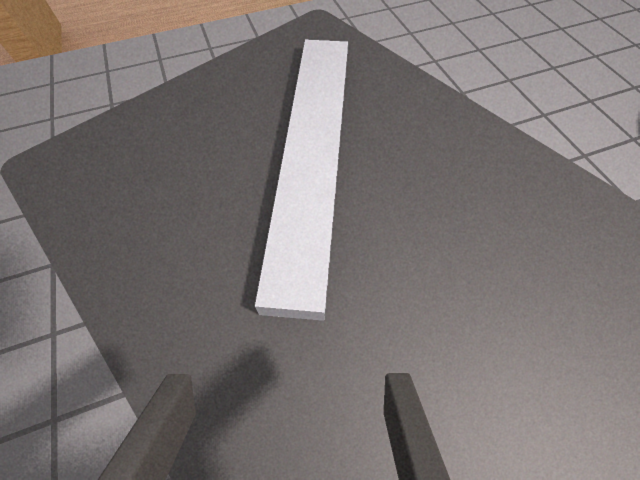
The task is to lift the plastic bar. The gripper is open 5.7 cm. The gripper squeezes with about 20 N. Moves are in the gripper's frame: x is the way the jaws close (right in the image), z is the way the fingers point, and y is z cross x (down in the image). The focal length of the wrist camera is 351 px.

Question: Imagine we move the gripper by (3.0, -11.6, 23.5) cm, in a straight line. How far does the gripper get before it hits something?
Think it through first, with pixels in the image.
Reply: Path of the gripper's tip: (289, 391) to (343, 89)
Height above the table: 6.9 cm to -1.6 cm
After 15.7 cm, a finger hits the plastic bar at (282, 158).
Answer: About 15.7 cm

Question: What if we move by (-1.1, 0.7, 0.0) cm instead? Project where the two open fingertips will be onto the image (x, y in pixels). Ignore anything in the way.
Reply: (161, 410) and (345, 410)

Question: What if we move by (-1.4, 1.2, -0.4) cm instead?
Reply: (149, 434) and (338, 433)

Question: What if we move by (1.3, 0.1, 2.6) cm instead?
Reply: (254, 344) and (406, 344)

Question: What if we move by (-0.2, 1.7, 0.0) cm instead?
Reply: (193, 437) and (373, 436)

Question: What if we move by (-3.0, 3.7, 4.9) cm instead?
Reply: (174, 387) and (296, 386)

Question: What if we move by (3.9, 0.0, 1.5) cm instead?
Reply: (324, 361) and (489, 361)
